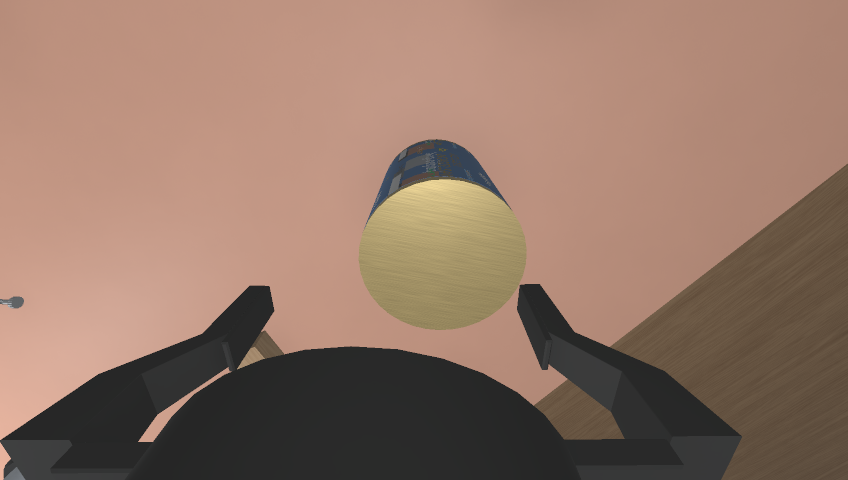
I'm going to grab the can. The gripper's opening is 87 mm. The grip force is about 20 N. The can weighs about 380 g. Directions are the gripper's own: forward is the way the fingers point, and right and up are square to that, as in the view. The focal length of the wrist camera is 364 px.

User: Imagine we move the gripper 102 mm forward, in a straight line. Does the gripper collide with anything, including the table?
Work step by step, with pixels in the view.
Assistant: Path of the gripper's tip: [395, 297] to [406, 206]
Height above the table: 143 mm to 42 mm
After 34 mm, a finger hits the can at [503, 244].
Answer: Yes.

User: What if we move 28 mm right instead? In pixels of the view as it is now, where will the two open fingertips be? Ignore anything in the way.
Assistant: [350, 297] and [595, 296]

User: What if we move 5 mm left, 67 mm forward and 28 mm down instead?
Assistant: [317, 275] and [474, 275]

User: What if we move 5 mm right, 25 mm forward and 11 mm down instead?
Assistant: [309, 287] and [511, 286]

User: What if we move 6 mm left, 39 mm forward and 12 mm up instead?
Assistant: [288, 226] and [486, 225]

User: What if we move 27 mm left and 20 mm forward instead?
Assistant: [224, 271] and [440, 270]

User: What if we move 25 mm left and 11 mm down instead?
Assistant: [208, 324] and [445, 323]

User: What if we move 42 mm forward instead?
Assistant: [307, 248] and [495, 247]

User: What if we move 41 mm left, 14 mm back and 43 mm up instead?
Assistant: [73, 194] and [393, 192]
